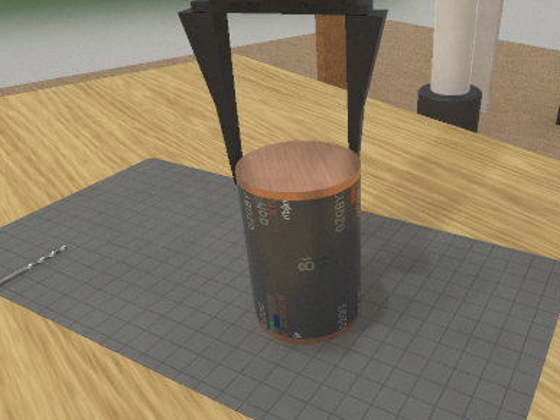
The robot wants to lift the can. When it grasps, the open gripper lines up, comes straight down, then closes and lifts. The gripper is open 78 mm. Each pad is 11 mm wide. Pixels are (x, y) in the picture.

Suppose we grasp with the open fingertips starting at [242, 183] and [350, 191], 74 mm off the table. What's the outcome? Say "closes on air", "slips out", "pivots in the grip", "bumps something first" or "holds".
slips out
